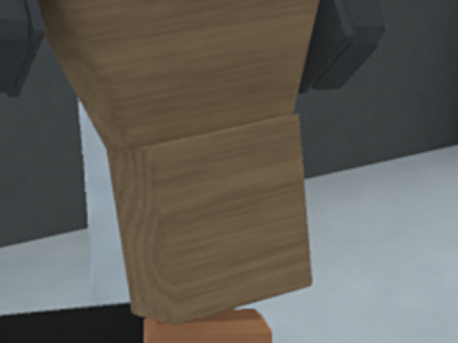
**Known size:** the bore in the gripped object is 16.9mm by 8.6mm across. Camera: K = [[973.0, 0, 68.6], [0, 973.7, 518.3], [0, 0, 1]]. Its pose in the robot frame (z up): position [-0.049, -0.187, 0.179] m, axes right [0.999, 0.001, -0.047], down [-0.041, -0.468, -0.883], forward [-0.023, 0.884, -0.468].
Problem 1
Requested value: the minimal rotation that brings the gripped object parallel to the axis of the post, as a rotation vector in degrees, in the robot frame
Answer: [4, 8, 0]
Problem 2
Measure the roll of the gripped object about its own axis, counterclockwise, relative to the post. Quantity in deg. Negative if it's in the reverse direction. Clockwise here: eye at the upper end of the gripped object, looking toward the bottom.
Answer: +23.8
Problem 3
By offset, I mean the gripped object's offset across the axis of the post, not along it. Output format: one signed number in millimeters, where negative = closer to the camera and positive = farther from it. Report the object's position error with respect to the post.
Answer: 1
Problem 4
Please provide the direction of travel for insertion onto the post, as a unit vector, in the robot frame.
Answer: [0.00, 0.00, -1.00]
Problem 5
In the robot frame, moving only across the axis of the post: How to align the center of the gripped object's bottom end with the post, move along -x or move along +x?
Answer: -x
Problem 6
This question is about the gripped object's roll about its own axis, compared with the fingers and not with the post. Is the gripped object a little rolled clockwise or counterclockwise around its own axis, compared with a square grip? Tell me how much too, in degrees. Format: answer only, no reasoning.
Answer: Clockwise, 0.5°
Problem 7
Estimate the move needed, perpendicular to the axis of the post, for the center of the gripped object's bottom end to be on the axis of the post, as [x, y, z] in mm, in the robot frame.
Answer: [-2.0, -0.9, 0.0]
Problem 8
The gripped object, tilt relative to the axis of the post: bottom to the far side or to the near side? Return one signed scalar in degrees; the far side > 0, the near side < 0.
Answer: -3.2
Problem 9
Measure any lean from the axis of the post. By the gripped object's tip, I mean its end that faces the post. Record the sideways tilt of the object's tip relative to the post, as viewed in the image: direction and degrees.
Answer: Right, 8.3°
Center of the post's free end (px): x=206, y=316
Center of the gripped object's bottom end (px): x=221, y=300
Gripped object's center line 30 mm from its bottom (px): x=191, y=56
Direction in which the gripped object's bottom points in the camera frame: [0.18, 0.90, 0.39]
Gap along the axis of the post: 2 mm
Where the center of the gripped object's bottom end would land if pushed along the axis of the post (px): x=220, y=313
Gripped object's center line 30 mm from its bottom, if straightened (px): x=227, y=52
